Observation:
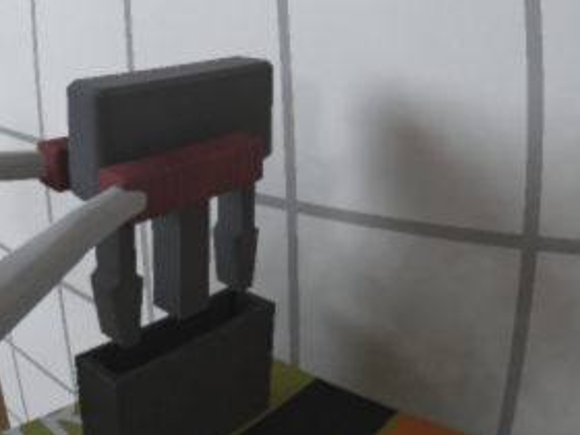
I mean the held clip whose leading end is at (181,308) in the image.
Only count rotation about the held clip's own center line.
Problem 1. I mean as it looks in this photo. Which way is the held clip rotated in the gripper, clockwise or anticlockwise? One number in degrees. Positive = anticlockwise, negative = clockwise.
0
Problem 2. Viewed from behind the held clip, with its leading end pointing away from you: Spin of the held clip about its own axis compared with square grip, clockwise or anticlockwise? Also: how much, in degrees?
0 degrees
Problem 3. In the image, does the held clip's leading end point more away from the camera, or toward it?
away
